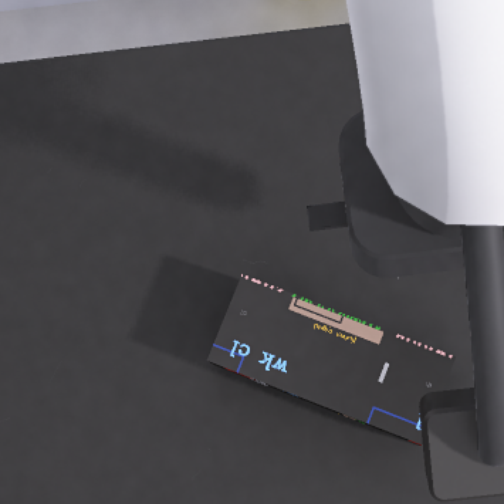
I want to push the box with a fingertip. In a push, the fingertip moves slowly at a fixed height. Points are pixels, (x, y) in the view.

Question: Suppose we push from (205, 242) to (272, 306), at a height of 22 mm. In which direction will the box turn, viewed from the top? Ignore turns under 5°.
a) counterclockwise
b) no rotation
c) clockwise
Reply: b
